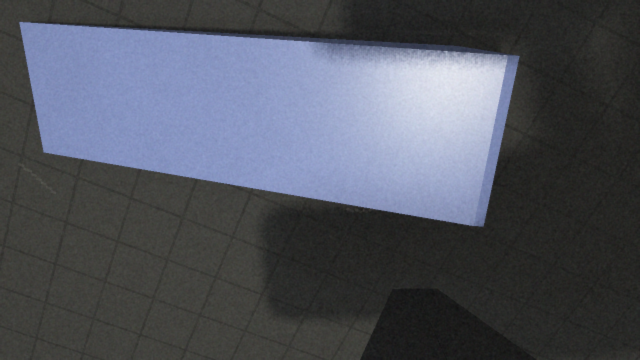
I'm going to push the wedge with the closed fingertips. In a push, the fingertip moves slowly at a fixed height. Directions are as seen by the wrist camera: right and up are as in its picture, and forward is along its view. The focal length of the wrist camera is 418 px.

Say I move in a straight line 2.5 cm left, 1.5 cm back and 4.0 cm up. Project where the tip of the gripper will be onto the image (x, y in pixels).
(322, 144)

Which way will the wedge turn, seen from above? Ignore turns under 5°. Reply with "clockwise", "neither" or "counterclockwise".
counterclockwise

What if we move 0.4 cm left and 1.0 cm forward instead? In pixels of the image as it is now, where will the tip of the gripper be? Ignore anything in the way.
(392, 285)

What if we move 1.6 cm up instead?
(413, 237)
